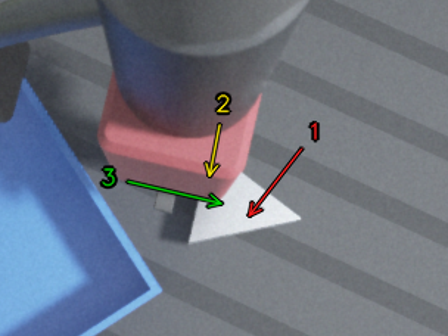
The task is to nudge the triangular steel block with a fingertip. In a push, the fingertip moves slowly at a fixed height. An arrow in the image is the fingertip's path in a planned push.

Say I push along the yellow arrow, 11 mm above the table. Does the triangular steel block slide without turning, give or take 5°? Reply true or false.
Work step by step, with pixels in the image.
The push goes from [219, 124] to [209, 175].
In the image, it goes mostly down.
The center of mass is at [231, 205].
The push's line passes left of the center of mass.
Pushing down, left of the center of mass, turns it counterclockwise.
Answer: false
